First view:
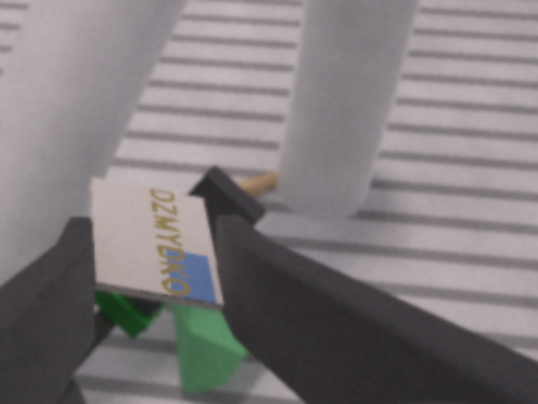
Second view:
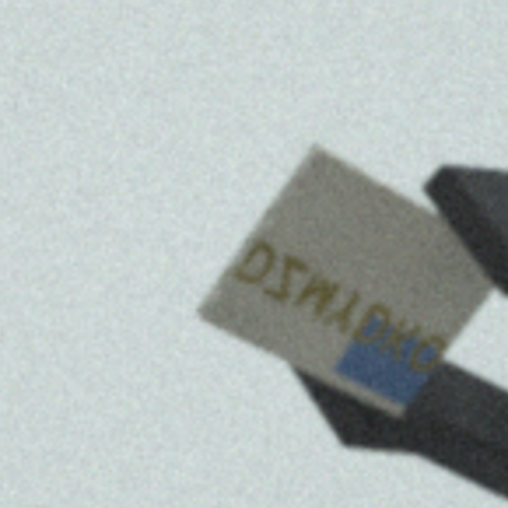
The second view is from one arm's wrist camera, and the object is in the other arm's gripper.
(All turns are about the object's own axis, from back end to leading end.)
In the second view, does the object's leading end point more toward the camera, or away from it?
Toward
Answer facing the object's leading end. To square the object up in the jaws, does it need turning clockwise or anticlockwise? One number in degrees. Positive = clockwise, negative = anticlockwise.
+14
